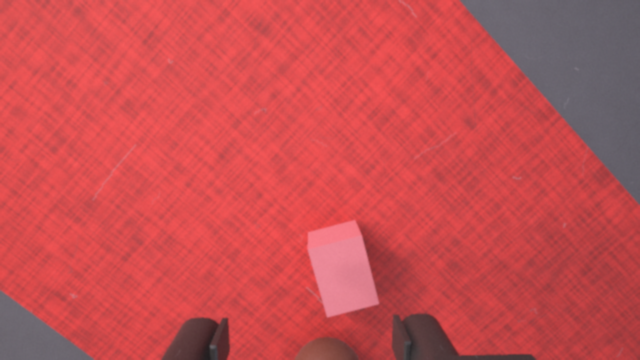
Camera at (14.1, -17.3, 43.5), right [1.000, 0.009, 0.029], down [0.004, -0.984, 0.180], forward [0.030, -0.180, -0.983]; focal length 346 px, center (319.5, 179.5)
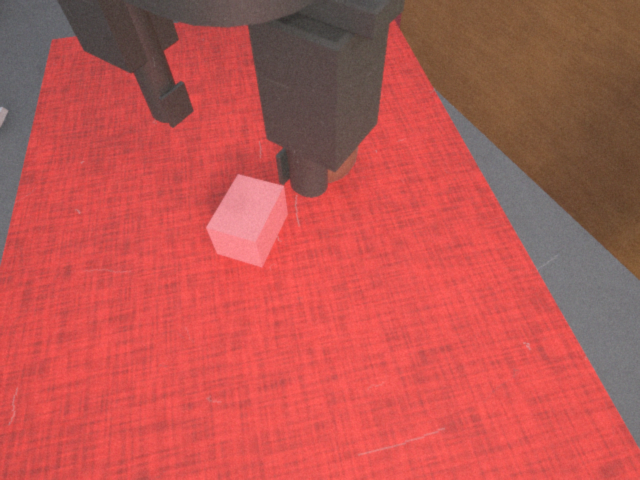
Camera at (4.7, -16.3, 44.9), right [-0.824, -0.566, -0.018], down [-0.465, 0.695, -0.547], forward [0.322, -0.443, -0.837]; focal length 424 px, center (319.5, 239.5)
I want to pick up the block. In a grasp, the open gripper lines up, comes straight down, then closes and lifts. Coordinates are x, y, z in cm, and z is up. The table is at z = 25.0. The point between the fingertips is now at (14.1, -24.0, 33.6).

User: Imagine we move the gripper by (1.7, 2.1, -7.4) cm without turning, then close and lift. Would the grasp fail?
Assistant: Yes.

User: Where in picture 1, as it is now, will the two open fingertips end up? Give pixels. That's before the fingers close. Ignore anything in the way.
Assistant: (293, 207) and (392, 206)

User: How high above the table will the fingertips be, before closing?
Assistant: 1.2 cm

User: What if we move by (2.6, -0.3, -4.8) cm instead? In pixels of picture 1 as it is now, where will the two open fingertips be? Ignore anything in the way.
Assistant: (312, 274) and (424, 272)

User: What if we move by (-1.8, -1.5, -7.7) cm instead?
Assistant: (230, 270) and (325, 269)

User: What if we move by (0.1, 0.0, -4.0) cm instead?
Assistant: (254, 275) and (373, 274)
